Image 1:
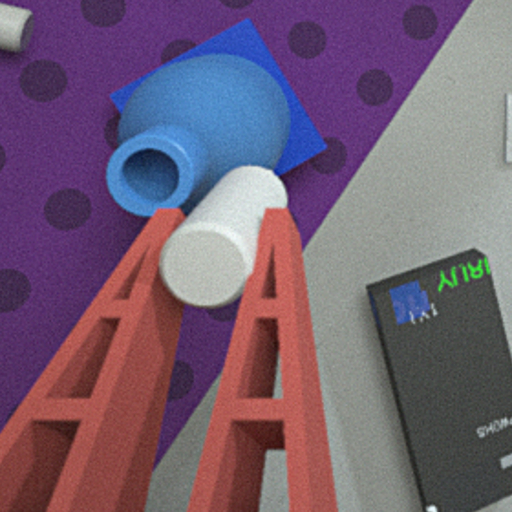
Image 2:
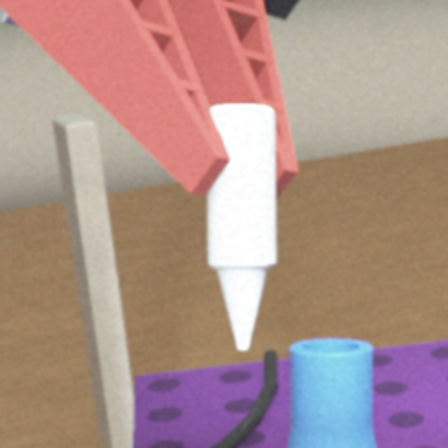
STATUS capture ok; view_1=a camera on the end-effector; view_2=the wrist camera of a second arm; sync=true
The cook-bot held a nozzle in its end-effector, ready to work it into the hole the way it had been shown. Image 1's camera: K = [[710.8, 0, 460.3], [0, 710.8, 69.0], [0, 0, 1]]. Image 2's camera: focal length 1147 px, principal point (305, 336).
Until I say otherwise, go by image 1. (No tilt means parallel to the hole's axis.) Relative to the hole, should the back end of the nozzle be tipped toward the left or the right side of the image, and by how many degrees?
Toward the right side, 4 degrees

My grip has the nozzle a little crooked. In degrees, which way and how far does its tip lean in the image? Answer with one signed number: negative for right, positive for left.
-4°

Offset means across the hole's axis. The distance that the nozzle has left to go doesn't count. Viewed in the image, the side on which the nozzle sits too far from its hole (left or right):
Right

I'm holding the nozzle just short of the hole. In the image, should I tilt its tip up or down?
Down

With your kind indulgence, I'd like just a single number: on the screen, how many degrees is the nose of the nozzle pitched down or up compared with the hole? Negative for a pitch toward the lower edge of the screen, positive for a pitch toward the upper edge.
+4°
